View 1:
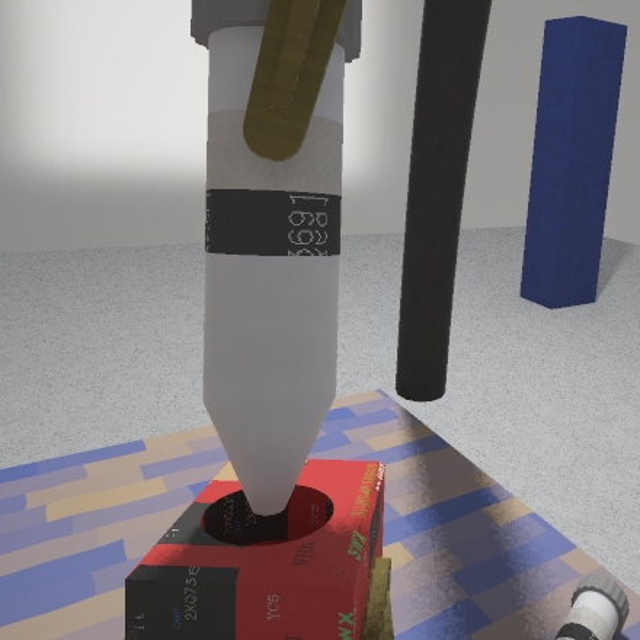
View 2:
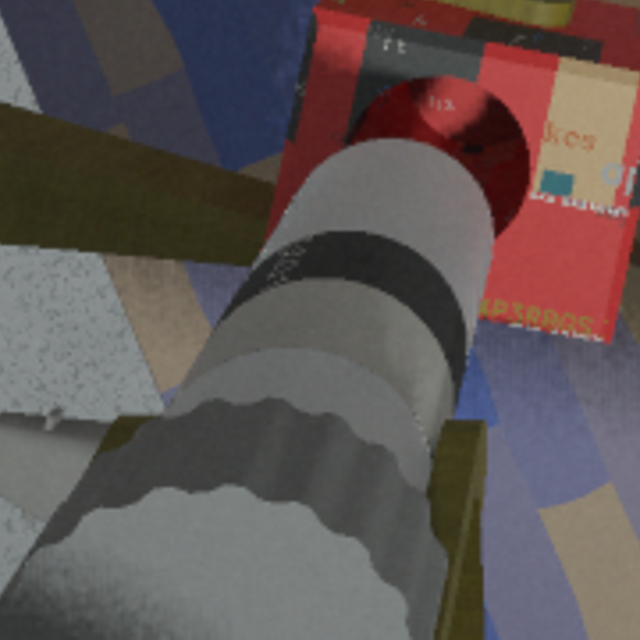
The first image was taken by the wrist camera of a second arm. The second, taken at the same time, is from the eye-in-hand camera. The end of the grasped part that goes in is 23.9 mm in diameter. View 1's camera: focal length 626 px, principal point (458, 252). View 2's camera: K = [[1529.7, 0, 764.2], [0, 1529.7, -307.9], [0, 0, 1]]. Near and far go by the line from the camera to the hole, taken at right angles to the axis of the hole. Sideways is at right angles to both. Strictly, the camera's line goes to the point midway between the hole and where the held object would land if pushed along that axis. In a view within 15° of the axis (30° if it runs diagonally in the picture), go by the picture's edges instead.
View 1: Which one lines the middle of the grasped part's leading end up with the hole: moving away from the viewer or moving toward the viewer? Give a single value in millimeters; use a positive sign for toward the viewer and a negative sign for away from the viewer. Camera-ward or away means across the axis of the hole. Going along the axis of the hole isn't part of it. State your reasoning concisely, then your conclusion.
View 1: leading end at (268, 508), hole at (269, 511)
View 2: leading end at (417, 173), hole at (436, 167)
Let g be the gap along the axis, d the offset away from view 1's camera, and s the offset to the right in view 1
s ≈ -0.1 mm
In view 1 it looks 0.7 mm out along the axis: 0.9 g + 0.44 d = 0.7
In view 2 it looks -2.0 mm across the axis (right is positive): 0.87 d + 0.49 s = -2.0
Solving: g = 1.9 mm, d = -2.2 mm
Final answer: -2.2

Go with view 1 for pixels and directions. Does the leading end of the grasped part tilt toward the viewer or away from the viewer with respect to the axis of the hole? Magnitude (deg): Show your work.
If it were straight, the grasped part would be seen about 64° from end-on
It's seen about 66° from end-on
Its tail end leans 66 - 64 = 2° away from the viewer, so its leading end points toward the viewer
Final answer: Toward, 2 degrees
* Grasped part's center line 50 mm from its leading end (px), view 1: (274, 244)
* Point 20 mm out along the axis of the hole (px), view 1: (271, 410)
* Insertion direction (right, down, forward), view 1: [-0.04, 1.00, 0.07]
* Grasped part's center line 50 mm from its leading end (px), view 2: (341, 358)
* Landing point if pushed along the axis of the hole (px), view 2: (419, 168)
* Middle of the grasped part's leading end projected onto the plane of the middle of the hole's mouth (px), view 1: (268, 517)

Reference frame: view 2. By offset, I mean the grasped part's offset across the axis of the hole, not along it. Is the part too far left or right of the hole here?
left
